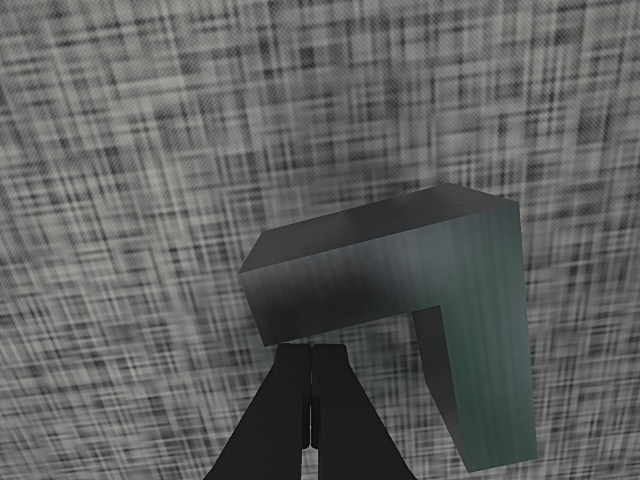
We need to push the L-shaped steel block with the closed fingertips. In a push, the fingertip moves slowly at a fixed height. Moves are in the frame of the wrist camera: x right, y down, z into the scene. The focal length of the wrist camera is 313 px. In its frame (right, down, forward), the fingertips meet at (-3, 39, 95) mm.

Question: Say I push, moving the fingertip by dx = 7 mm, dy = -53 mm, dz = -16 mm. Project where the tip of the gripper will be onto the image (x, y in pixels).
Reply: (339, 185)

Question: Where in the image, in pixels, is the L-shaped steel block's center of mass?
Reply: (415, 299)

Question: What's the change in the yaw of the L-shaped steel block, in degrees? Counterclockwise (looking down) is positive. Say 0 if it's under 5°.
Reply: -46
